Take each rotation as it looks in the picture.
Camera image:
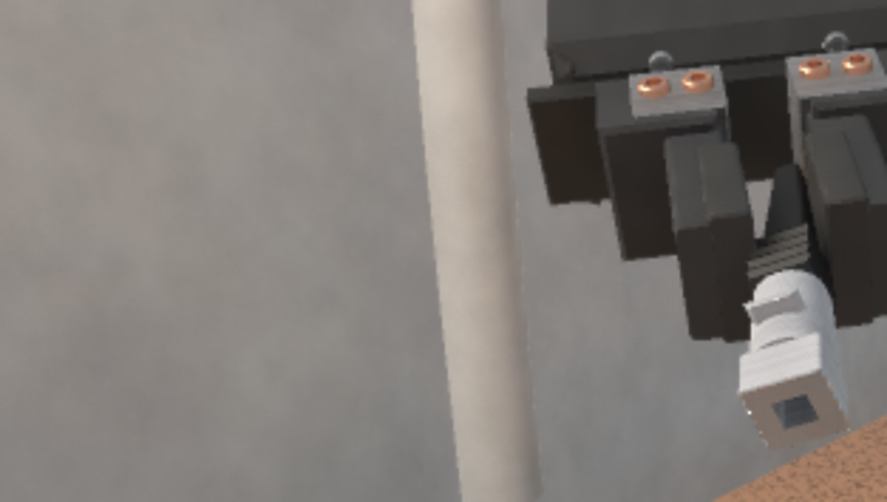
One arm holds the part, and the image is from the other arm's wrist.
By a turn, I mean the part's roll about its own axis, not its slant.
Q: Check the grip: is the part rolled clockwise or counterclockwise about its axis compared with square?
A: Counterclockwise
